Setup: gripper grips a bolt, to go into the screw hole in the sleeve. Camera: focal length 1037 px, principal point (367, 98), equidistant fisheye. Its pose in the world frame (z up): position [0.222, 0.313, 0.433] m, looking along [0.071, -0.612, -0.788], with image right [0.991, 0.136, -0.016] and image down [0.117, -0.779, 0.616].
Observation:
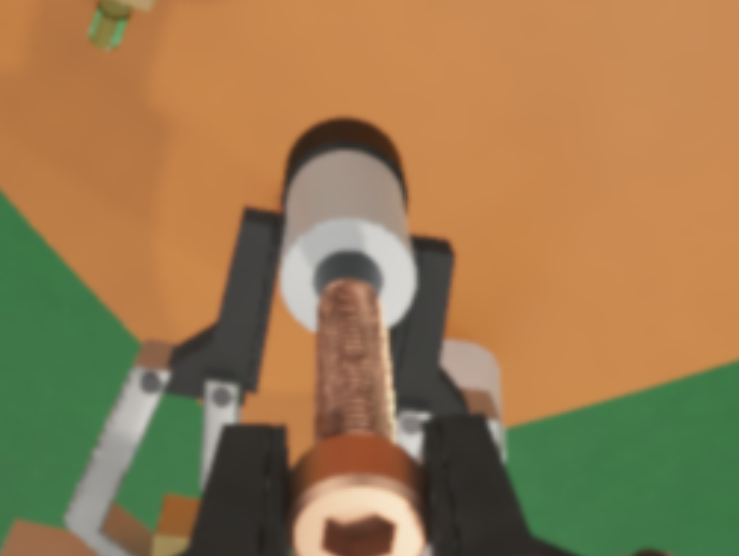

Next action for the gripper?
It's lined up and straight, so guide it straight in.
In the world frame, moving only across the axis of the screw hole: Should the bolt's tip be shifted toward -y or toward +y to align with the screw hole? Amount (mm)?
0.0 mm
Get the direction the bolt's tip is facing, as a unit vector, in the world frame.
[0.00, -0.37, -0.93]
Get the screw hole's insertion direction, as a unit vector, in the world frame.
[0.00, -0.37, -0.93]
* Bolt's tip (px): (349, 307)
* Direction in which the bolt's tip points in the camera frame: [-0.04, -0.28, 0.96]
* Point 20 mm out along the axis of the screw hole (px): (350, 333)
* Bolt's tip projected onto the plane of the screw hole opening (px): (348, 281)
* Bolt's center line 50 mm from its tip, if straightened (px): (356, 475)
